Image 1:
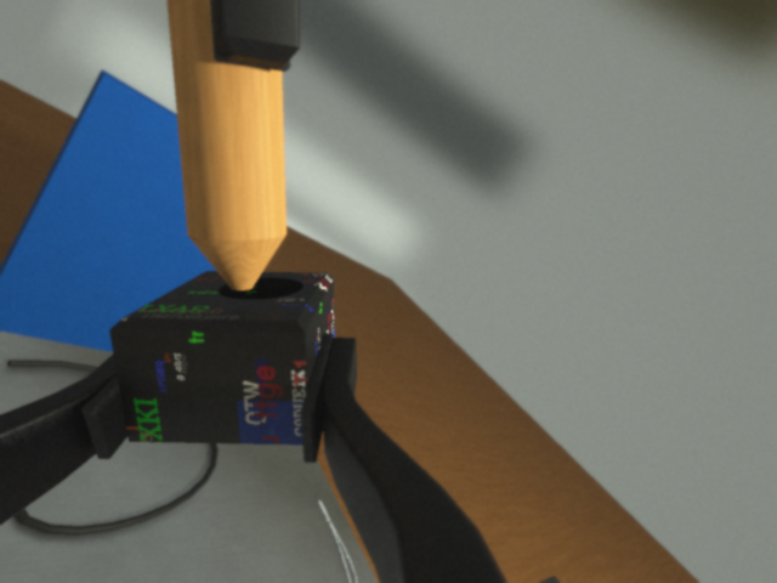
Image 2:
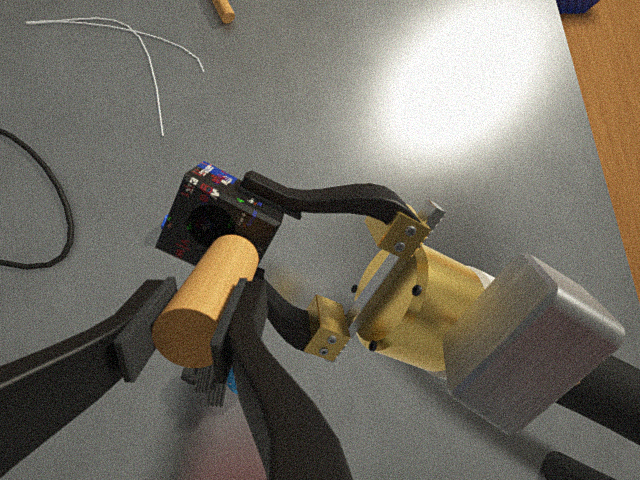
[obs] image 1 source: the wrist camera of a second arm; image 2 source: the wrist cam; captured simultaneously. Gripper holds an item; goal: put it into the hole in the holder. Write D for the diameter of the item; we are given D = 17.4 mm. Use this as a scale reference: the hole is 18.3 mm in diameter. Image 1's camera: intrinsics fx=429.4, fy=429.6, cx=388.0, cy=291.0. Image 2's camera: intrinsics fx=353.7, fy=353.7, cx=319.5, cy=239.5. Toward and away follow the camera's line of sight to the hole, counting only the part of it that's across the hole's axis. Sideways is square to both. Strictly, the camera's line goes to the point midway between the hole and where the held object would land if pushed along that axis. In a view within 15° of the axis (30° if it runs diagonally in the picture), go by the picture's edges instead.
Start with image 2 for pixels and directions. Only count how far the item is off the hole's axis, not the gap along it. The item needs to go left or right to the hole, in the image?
Left
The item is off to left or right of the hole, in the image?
Right
